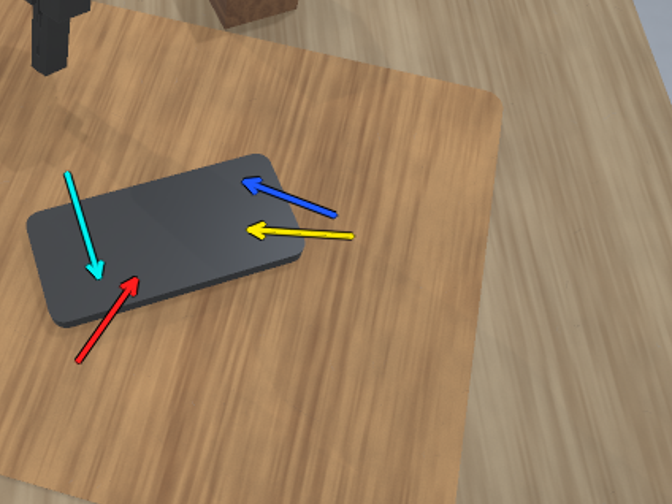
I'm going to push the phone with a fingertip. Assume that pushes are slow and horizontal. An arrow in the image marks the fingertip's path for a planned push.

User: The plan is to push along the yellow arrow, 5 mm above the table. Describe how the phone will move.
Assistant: It slides along with almost no turn.
